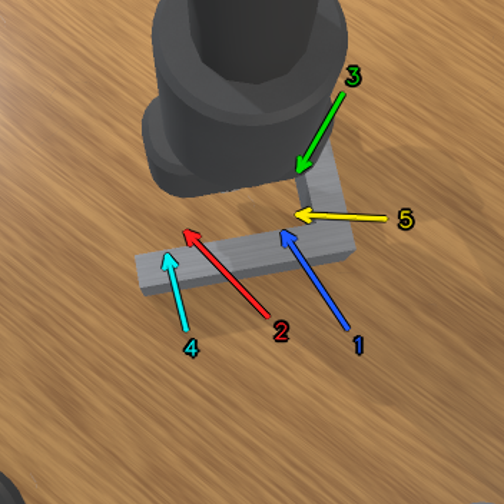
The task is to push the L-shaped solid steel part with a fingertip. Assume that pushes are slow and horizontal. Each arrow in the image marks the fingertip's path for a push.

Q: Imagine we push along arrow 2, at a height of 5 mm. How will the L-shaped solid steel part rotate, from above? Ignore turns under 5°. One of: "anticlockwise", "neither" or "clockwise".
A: clockwise
